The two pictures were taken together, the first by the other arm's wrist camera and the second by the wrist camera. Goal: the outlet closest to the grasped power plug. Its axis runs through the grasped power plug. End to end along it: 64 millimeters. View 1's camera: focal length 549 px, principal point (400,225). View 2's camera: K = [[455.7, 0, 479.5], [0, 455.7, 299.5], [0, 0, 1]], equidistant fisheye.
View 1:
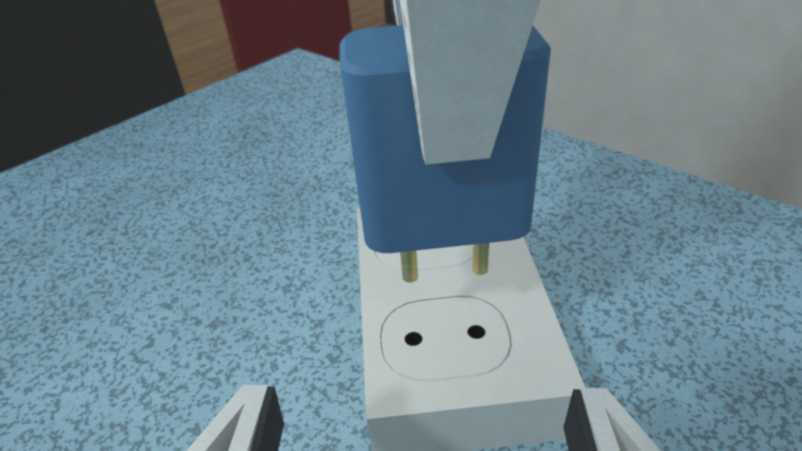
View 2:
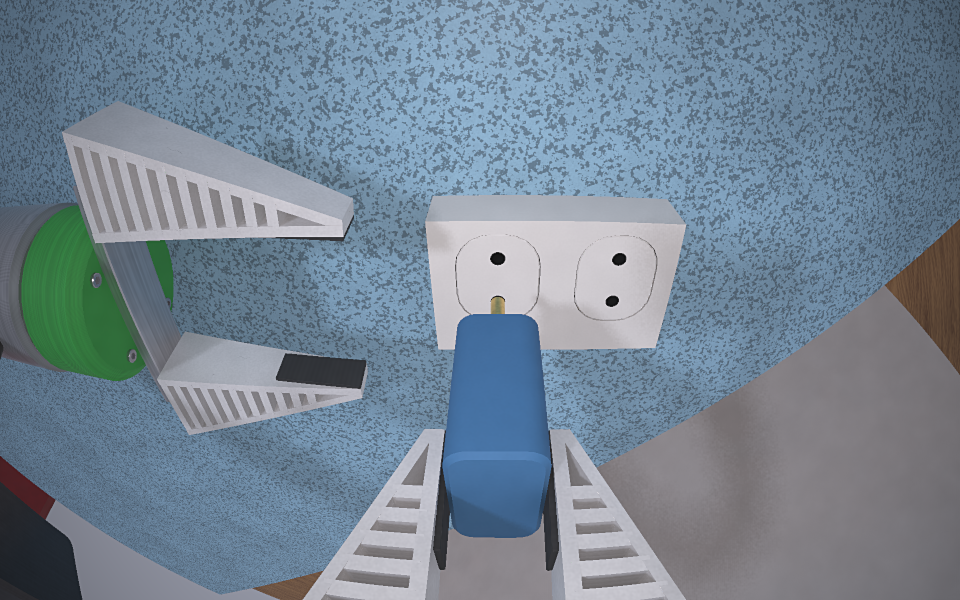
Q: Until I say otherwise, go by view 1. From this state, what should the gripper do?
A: It's lined up and straight, so slide it straight in.
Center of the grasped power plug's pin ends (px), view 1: (445,274)
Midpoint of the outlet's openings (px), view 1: (444,335)
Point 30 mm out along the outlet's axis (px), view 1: (443,261)
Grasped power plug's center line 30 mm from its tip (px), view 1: (443,183)
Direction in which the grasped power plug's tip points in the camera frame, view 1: [0.06, 0.78, 0.63]
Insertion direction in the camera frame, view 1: [0.06, 0.78, 0.63]
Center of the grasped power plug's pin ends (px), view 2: (497,325)
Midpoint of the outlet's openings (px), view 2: (497,280)
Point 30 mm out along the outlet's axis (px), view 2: (497,333)
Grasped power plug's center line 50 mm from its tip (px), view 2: (497,453)
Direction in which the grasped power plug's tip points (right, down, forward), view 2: [0.03, -0.59, 0.81]
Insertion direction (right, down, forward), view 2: [0.03, -0.59, 0.80]
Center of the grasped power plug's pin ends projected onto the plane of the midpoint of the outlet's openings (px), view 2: (497,281)
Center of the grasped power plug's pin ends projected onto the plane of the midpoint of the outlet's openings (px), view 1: (446,335)
